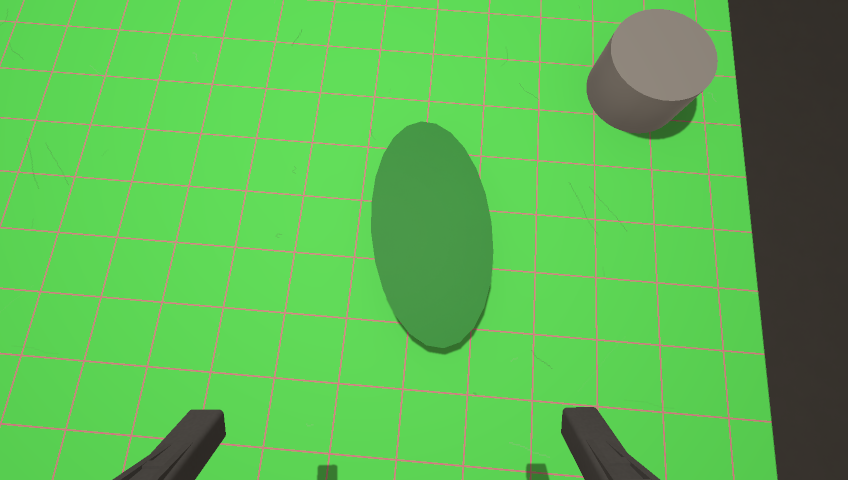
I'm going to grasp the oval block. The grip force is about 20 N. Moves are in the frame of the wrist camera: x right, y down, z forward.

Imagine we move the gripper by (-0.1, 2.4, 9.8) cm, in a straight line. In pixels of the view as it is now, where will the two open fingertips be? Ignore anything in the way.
(316, 386) and (497, 385)

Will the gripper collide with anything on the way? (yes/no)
no

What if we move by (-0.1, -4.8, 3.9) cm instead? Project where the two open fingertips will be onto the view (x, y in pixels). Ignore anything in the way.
(272, 242) and (522, 242)

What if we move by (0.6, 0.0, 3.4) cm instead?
(287, 381) and (547, 380)

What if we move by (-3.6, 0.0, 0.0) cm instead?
(94, 422) and (430, 420)

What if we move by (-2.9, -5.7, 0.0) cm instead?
(119, 212) and (455, 211)

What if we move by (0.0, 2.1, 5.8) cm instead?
(291, 412) and (515, 411)

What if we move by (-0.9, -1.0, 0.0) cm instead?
(193, 385) and (528, 383)
